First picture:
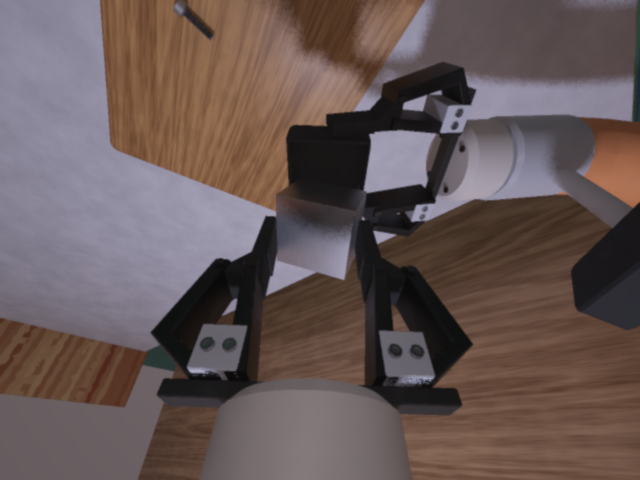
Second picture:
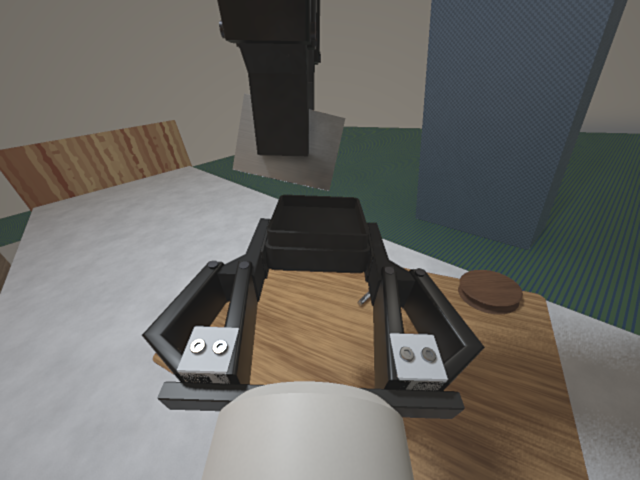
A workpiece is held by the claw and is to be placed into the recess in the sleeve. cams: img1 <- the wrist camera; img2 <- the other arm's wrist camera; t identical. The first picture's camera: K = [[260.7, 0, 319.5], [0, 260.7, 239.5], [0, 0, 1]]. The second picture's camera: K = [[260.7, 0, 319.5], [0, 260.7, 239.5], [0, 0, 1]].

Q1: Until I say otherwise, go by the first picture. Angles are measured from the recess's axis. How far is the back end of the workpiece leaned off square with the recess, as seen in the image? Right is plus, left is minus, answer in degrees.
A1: -19°

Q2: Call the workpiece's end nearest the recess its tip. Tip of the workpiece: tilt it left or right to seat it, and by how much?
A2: Left by 19°

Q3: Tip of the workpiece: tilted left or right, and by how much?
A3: Right by 19°

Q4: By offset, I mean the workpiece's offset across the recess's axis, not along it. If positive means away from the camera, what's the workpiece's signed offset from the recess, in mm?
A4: +19 mm

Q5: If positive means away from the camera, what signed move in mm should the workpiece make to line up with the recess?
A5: -19 mm

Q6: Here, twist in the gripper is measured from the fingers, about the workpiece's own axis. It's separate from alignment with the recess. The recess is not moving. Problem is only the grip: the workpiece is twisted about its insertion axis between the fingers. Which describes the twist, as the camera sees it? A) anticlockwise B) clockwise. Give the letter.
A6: B

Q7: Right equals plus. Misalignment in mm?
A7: 1 mm

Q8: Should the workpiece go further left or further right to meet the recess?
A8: left

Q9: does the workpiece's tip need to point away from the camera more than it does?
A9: no
